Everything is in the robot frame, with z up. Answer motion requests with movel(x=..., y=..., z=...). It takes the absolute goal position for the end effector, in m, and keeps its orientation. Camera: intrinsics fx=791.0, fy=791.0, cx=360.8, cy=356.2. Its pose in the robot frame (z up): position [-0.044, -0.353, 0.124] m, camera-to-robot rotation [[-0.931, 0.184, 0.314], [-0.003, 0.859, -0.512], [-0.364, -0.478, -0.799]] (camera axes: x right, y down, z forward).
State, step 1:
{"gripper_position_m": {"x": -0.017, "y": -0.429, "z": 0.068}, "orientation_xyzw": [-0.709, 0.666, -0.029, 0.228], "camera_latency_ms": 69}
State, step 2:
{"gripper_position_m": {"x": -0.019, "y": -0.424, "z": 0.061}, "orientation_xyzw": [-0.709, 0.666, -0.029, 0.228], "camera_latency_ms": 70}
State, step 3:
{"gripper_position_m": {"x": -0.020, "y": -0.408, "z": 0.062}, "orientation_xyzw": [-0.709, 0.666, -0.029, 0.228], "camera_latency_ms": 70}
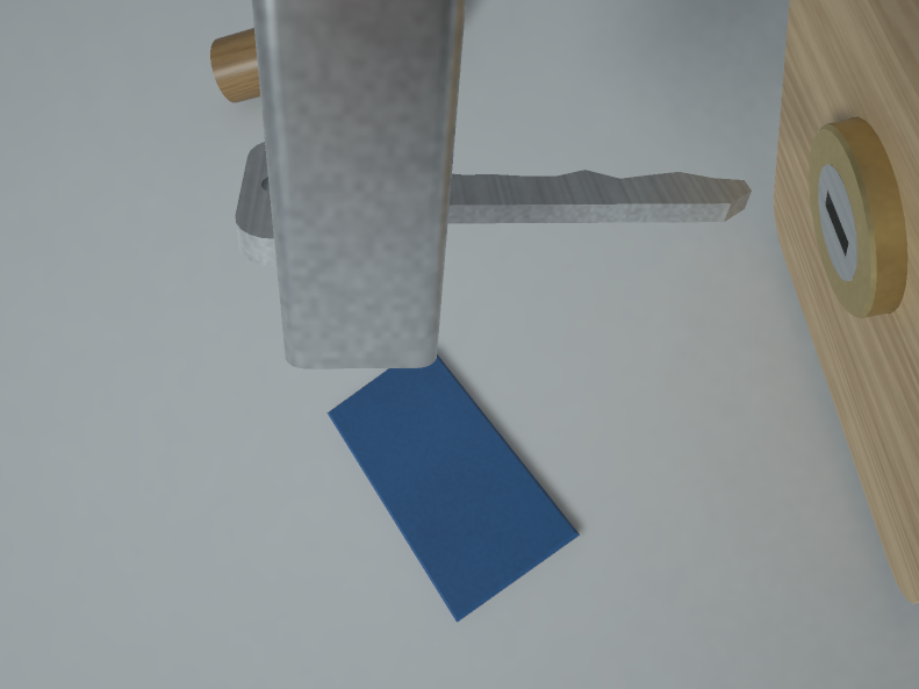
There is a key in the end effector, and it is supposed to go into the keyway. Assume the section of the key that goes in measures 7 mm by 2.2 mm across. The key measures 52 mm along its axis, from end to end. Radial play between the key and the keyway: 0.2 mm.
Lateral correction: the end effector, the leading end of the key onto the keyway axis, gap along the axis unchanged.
movel(x=-0.020, y=-0.408, z=0.053)
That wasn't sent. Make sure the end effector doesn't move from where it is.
movel(x=-0.020, y=-0.408, z=0.062)
